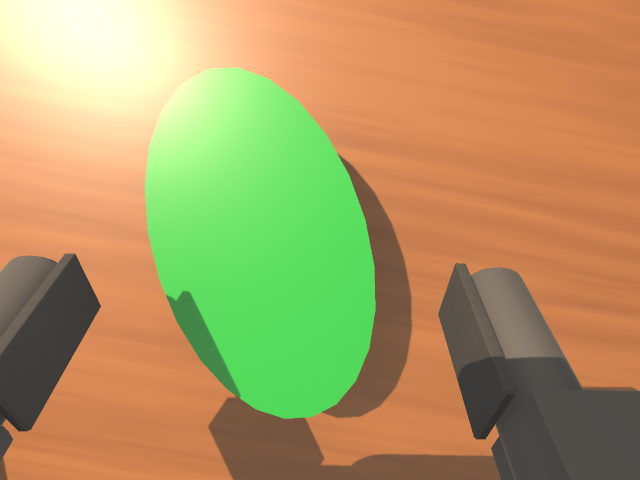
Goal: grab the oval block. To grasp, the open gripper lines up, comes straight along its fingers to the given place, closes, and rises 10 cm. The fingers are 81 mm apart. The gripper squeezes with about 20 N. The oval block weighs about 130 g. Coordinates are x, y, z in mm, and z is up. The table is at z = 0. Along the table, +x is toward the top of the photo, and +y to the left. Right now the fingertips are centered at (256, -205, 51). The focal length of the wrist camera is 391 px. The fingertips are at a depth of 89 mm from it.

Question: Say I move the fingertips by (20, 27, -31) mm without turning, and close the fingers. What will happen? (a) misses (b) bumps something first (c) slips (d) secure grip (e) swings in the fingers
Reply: b

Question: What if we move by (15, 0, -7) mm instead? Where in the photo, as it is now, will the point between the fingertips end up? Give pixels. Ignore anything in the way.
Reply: (271, 216)

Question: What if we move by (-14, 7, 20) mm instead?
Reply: (216, 380)
